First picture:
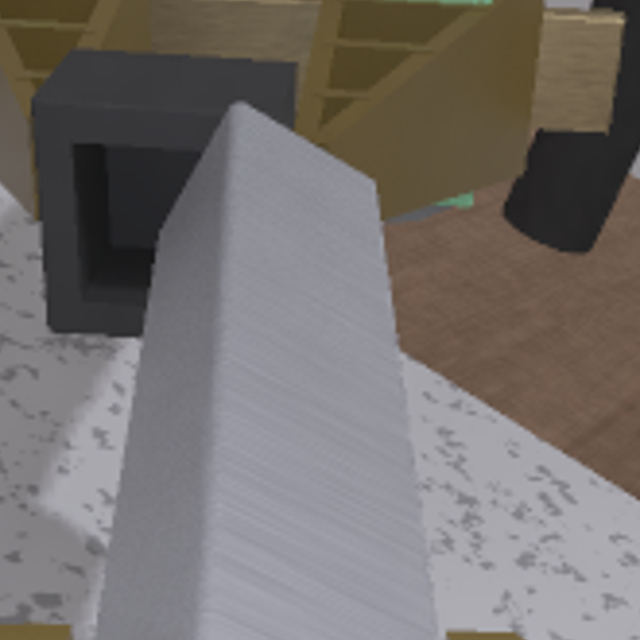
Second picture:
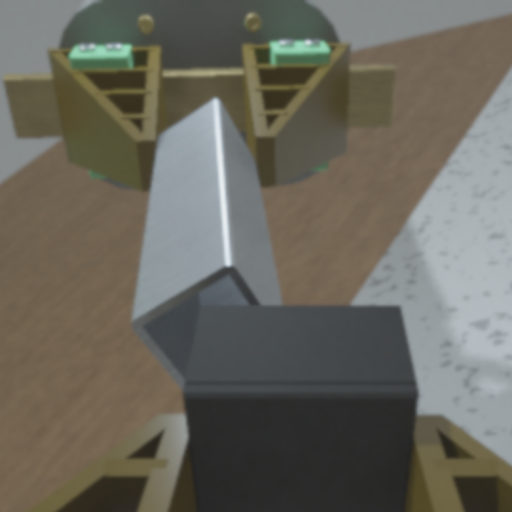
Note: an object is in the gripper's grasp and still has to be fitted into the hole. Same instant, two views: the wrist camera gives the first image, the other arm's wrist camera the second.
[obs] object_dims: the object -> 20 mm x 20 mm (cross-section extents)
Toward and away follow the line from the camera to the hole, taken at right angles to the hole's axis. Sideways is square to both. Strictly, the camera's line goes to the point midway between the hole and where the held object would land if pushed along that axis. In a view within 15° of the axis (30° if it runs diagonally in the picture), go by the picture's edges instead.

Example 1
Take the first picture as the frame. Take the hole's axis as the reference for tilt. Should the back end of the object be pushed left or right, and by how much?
Left, 6°
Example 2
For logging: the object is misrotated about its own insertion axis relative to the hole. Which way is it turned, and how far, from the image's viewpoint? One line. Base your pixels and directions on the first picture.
clockwise 29 degrees
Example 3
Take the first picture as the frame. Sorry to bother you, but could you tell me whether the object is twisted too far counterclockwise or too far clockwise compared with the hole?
Clockwise
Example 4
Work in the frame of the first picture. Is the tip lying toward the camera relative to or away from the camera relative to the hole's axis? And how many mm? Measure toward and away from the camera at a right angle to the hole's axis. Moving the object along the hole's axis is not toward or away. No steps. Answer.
toward, 10 mm
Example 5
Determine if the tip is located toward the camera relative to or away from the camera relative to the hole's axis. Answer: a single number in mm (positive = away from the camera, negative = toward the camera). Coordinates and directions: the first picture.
-10
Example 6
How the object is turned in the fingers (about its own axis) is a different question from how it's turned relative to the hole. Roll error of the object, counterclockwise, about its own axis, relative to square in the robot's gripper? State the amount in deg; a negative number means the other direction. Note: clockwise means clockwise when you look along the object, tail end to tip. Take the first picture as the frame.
-29
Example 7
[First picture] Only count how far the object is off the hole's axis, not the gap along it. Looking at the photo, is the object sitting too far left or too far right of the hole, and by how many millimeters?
Too far right, 12 mm
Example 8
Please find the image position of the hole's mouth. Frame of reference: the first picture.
[157, 229]
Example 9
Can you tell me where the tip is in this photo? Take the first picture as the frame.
[266, 213]
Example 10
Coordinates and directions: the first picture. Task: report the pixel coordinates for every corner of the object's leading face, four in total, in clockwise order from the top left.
[234, 97], [381, 185], [295, 319], [154, 241]
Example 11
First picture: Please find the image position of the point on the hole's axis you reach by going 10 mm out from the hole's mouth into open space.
[142, 259]
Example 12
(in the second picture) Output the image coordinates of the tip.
[213, 340]
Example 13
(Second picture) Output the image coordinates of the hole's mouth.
[300, 387]
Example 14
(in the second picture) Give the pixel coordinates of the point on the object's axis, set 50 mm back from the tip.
[209, 226]
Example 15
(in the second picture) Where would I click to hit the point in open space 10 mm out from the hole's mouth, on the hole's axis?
[300, 355]
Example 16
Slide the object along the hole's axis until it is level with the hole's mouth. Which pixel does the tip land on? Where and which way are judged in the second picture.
[210, 359]
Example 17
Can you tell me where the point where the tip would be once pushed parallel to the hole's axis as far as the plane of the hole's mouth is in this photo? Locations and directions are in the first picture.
[272, 196]
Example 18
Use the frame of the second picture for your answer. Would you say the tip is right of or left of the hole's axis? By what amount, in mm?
left, 15 mm
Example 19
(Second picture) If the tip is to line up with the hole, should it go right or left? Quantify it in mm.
right, 15 mm
